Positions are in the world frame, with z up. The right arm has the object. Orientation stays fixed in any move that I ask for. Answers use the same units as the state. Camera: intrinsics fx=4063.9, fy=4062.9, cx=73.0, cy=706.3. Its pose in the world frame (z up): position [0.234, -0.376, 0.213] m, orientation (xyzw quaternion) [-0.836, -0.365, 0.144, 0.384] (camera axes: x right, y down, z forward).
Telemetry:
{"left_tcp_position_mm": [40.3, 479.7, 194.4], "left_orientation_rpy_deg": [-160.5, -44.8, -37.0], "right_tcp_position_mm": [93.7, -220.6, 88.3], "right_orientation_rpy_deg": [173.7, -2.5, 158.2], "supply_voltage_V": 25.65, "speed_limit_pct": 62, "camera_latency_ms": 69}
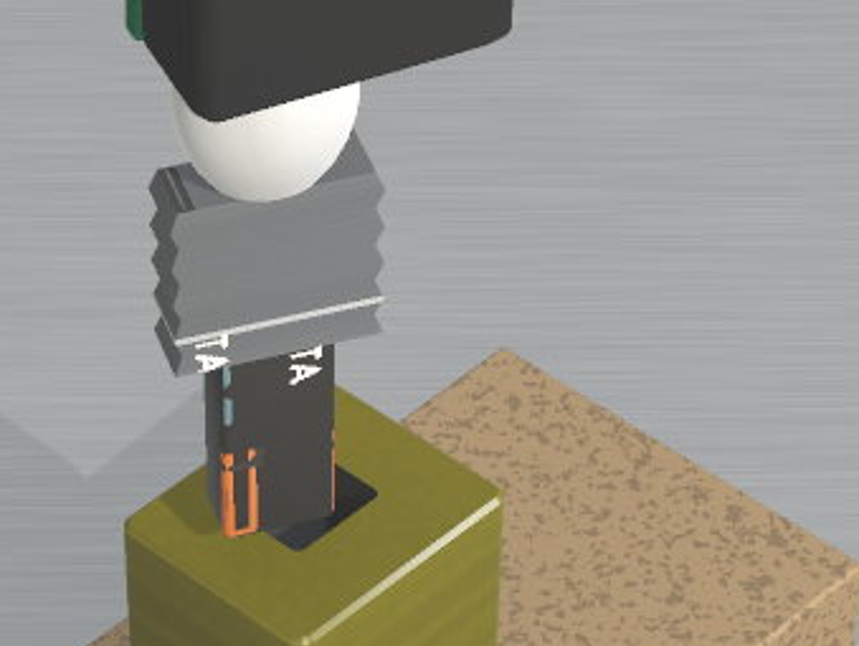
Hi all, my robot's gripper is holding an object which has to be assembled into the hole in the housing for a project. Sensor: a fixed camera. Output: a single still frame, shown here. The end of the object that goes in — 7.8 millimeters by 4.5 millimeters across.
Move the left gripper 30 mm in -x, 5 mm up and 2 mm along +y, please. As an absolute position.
[10.3, 481.7, 199.4]
